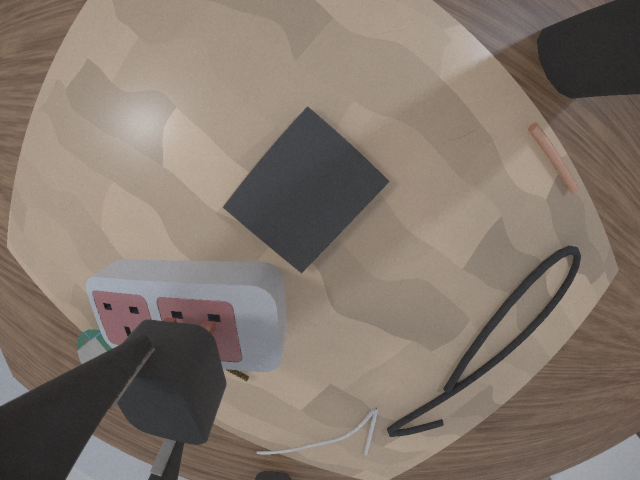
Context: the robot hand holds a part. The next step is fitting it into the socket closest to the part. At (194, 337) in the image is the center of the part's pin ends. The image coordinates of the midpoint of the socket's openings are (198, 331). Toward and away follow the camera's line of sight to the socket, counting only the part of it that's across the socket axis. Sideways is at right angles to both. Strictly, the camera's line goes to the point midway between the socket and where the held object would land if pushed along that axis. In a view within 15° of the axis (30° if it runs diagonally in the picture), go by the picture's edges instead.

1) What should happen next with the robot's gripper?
It's lined up and straight, so push it straight in.
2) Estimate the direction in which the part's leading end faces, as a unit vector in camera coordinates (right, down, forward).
[-0.01, -0.31, 0.95]
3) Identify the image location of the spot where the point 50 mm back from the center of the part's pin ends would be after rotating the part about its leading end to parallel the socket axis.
(152, 408)
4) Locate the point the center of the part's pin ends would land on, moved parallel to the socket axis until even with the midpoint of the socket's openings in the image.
(198, 331)
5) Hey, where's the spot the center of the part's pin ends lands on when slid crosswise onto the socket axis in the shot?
(194, 337)
